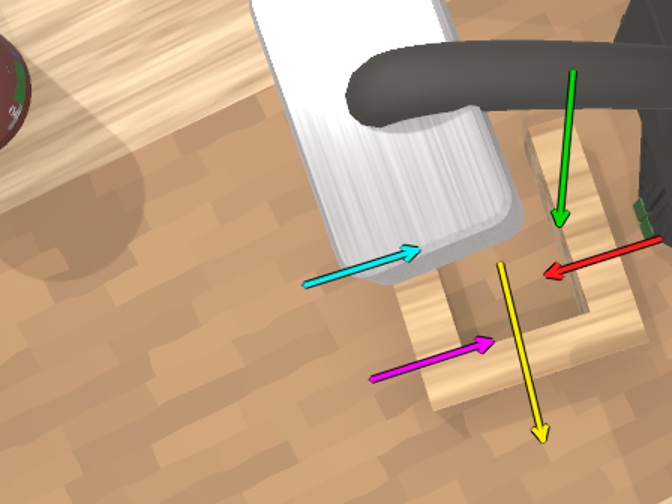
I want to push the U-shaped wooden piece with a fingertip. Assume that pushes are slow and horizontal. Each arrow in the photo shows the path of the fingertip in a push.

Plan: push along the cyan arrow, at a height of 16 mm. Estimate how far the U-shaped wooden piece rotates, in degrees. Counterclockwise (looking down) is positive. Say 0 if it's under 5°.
-6
